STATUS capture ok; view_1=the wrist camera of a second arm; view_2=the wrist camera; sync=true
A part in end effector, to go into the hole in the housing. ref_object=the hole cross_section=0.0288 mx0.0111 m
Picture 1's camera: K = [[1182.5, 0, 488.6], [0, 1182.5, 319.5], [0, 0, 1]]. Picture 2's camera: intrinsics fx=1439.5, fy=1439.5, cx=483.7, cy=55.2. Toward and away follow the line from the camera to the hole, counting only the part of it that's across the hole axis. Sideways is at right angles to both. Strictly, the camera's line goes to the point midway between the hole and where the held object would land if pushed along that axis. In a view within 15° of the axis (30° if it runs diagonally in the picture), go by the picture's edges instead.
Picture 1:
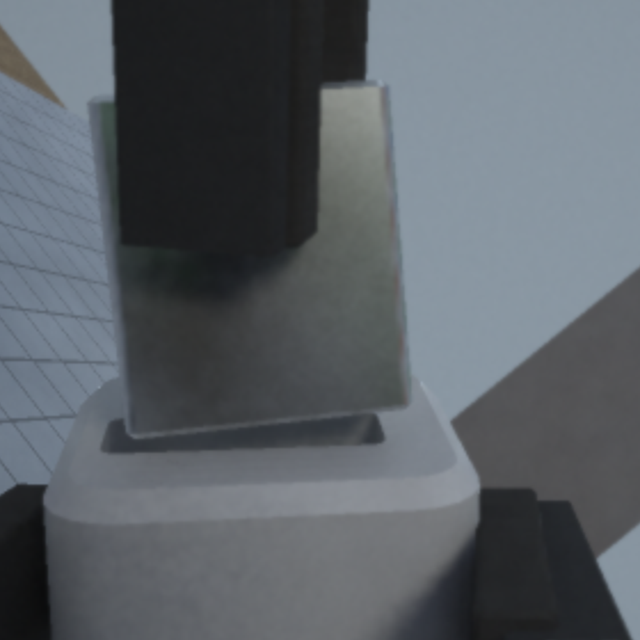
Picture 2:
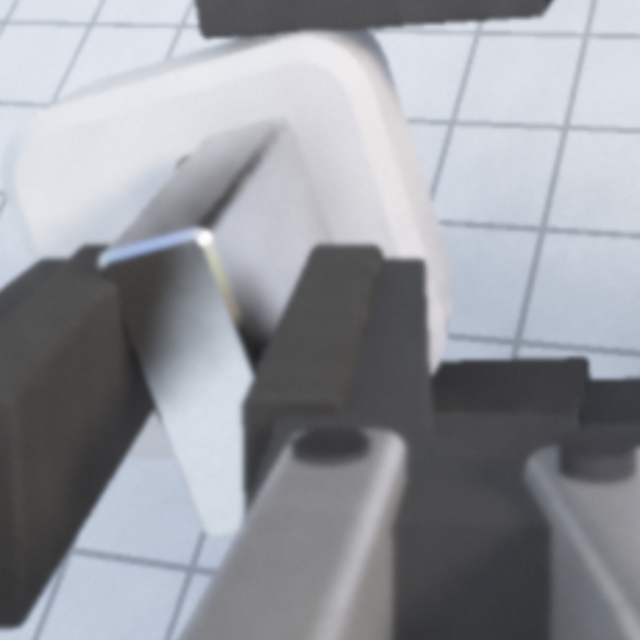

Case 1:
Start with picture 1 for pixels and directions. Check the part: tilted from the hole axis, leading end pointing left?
no
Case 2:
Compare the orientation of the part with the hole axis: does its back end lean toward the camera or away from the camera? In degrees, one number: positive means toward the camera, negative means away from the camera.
-5
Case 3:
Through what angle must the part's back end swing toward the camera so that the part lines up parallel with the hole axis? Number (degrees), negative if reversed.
+5
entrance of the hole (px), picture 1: [246, 431]
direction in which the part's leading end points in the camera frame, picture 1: [0.06, 0.98, 0.17]
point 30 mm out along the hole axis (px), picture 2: [198, 372]
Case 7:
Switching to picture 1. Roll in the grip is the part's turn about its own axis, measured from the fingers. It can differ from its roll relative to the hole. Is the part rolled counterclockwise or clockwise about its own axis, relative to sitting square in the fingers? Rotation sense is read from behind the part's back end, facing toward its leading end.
counterclockwise
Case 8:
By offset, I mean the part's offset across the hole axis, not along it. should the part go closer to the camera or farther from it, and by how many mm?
farther from the camera, 4.7 mm
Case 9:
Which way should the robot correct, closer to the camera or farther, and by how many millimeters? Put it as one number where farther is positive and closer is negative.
+4.7 mm
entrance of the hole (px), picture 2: [259, 269]
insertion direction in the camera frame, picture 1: [-0.04, 0.97, 0.24]
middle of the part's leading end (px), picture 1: [272, 413]
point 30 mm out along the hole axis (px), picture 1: [242, 146]
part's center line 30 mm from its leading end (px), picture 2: [212, 377]
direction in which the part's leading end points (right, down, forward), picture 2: [0.09, -0.26, 0.96]
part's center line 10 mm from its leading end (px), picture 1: [262, 317]
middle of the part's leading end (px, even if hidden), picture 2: [288, 244]
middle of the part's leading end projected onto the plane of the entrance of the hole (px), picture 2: [293, 235]
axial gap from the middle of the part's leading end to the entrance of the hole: 3.5 mm
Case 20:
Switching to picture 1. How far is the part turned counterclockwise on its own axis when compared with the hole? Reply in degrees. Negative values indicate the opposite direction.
0
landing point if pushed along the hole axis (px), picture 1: [272, 445]
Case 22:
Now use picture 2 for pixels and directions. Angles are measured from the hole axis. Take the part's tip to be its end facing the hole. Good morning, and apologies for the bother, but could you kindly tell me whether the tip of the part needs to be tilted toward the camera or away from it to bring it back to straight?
Away
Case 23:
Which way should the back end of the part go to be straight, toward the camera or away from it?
Toward the camera, by 7°.
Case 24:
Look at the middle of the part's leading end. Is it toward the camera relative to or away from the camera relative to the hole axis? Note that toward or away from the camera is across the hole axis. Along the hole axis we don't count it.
toward
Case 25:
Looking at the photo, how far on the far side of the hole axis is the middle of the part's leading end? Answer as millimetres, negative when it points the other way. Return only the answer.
-5.3
